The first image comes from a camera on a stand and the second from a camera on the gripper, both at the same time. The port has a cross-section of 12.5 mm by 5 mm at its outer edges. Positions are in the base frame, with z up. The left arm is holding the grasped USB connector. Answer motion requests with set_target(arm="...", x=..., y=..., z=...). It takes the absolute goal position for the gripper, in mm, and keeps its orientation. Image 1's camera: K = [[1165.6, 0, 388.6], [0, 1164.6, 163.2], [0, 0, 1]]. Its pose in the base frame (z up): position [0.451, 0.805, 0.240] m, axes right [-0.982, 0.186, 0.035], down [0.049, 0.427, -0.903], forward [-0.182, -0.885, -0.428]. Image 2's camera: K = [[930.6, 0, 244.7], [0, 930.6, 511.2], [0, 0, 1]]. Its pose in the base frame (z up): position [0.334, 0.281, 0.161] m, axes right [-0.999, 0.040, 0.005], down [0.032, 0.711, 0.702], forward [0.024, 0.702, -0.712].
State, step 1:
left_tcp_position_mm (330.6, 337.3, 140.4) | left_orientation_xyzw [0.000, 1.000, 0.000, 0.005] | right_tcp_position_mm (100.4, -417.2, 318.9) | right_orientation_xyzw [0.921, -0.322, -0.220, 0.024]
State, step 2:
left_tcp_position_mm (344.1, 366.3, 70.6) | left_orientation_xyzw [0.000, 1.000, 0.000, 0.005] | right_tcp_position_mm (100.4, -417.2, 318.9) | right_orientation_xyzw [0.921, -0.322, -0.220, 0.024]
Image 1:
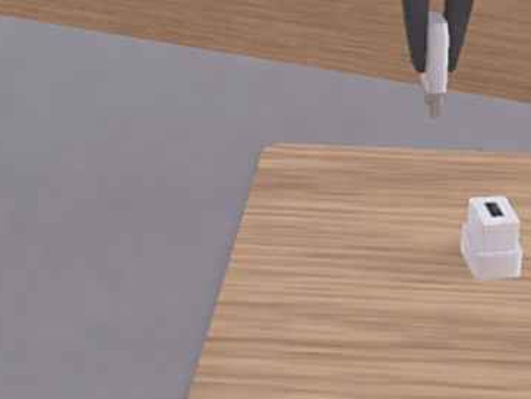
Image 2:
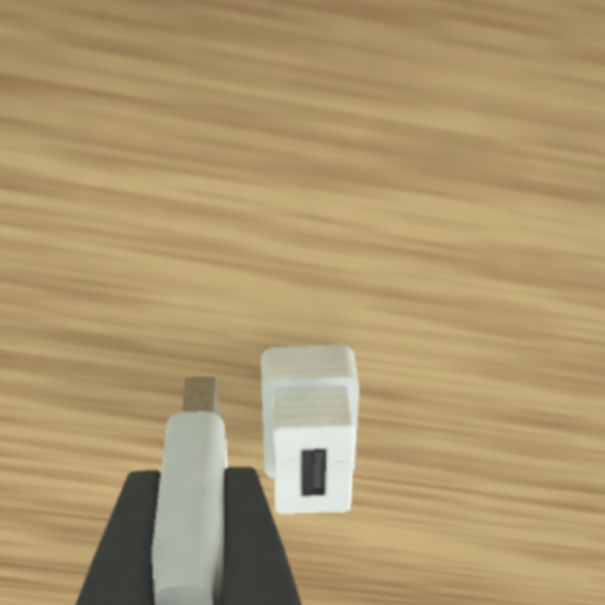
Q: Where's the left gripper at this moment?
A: (344.1, 366.3, 70.6)
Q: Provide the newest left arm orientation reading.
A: [0.000, 1.000, 0.000, 0.005]
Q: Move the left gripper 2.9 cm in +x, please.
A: set_target(arm="left", x=373.1, y=366.3, z=70.6)
